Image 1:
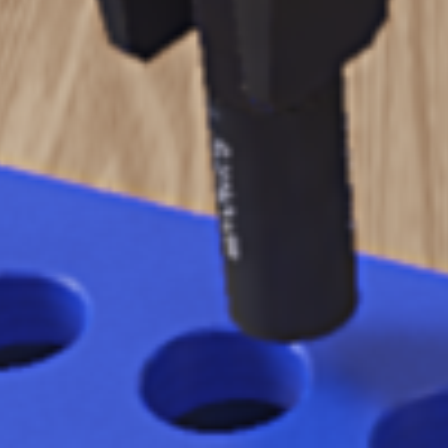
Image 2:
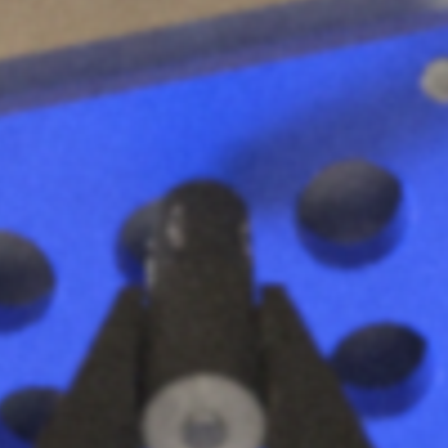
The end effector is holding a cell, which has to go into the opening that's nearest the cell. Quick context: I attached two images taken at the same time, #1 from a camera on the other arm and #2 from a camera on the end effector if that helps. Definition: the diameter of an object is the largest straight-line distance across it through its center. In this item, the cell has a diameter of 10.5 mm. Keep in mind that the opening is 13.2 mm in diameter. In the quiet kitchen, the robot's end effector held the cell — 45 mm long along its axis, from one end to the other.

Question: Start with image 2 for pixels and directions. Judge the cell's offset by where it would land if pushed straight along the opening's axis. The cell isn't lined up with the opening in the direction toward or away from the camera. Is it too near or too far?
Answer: Too near
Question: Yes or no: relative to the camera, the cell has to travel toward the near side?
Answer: No
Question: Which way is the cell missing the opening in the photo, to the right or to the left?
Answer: It's missing it to the right.
